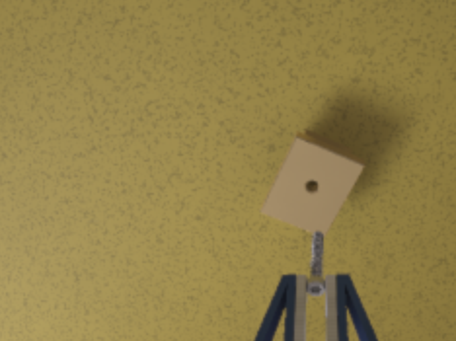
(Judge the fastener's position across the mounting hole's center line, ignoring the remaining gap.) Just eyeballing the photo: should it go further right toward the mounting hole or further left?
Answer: It should go further left.
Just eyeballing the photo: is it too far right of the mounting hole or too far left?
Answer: It's too far right.
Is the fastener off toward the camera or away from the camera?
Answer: toward the camera
